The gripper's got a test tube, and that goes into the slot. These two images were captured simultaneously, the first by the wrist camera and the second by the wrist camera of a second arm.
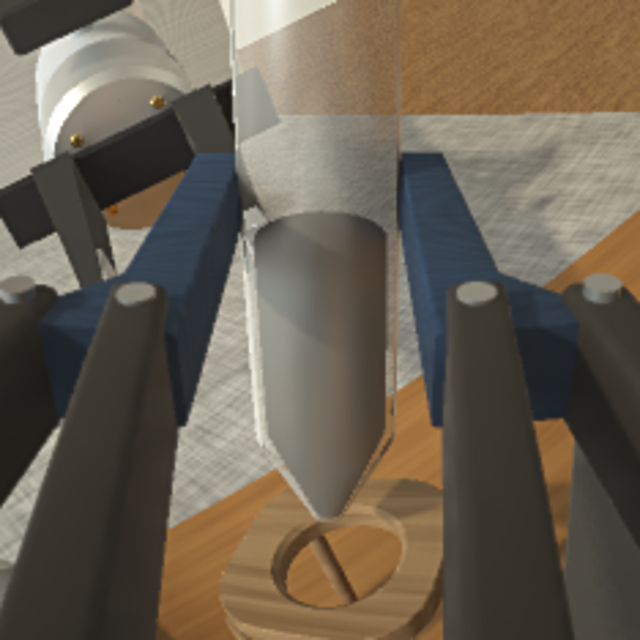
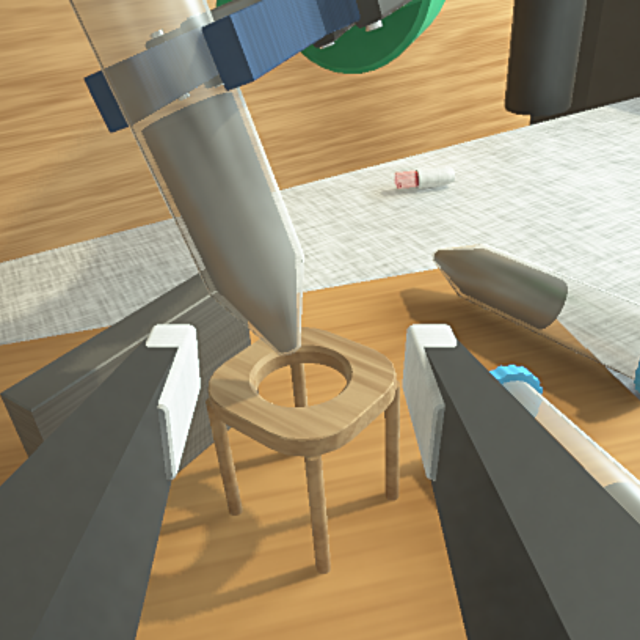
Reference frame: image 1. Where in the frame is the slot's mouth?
(338, 554)
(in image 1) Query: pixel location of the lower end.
(328, 511)
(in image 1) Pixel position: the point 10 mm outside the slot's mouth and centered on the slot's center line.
(324, 528)
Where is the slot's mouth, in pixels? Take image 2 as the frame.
(300, 374)
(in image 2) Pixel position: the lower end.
(288, 349)
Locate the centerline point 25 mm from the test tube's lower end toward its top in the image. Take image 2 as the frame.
(257, 276)
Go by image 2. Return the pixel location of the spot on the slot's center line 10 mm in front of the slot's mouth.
(298, 348)
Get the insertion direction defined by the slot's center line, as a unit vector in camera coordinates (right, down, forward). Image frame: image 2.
[0.08, 0.80, 0.60]
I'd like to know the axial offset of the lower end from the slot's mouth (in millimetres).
11.7
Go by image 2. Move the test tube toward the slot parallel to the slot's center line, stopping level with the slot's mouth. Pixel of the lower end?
(292, 380)
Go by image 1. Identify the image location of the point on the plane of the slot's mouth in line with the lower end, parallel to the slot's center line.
(344, 542)
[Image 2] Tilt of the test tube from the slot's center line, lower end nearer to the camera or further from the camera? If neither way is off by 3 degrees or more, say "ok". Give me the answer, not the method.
nearer
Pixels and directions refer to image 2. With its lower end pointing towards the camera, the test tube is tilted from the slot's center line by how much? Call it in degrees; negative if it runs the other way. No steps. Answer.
+6
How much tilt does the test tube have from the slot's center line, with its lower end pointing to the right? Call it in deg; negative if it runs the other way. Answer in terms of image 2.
+15
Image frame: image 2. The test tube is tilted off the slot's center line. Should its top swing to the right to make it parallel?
yes
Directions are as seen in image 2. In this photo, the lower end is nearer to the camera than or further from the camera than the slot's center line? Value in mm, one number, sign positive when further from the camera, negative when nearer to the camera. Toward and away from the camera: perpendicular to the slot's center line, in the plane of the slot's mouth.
-2.5
